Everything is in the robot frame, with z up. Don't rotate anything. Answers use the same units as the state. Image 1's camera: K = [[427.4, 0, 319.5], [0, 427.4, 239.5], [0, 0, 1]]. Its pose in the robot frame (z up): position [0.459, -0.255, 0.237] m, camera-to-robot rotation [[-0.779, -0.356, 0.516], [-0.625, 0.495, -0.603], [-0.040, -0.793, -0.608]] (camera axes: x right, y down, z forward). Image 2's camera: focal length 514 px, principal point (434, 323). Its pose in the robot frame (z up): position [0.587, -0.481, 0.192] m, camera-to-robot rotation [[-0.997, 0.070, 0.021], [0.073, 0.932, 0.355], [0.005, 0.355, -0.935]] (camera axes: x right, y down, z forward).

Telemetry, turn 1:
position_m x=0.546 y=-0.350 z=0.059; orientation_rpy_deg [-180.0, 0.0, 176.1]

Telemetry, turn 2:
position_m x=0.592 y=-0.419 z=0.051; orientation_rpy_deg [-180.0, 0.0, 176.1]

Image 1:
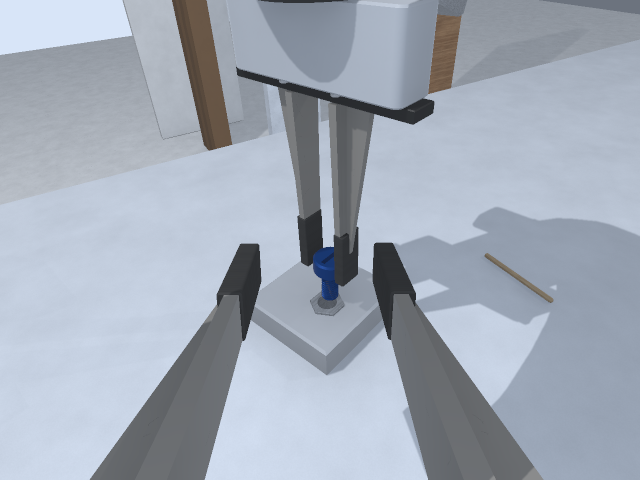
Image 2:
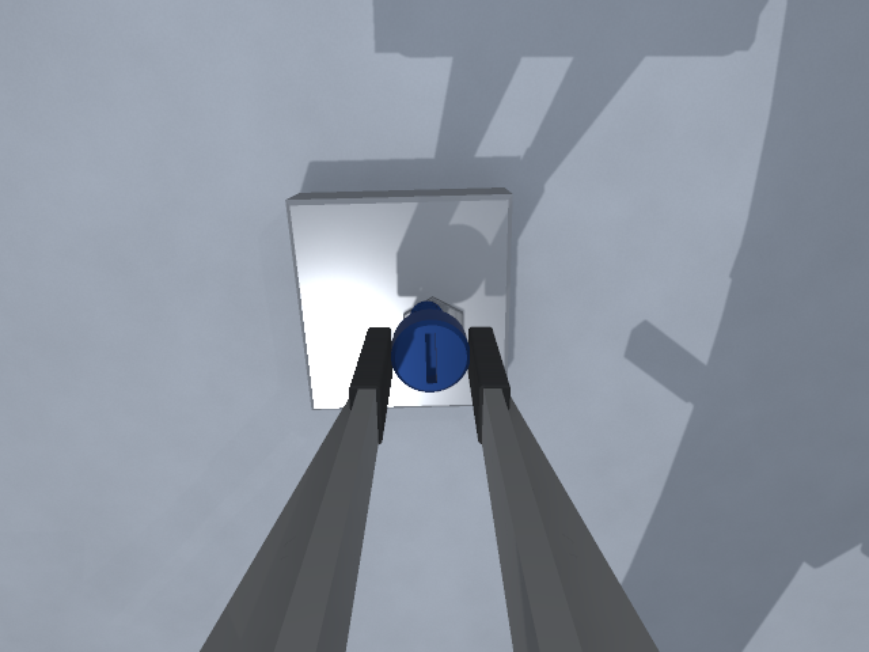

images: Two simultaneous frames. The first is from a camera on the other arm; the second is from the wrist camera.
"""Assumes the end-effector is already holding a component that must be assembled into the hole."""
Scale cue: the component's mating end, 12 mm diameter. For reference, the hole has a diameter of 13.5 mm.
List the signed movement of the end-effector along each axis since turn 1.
x=0.046 y=-0.069 z=-0.008

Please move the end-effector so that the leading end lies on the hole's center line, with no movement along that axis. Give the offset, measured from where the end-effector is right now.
x=-0.002 y=0.006 z=0.000

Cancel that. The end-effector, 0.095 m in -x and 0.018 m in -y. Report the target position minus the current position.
x=-0.095 y=-0.018 z=0.000
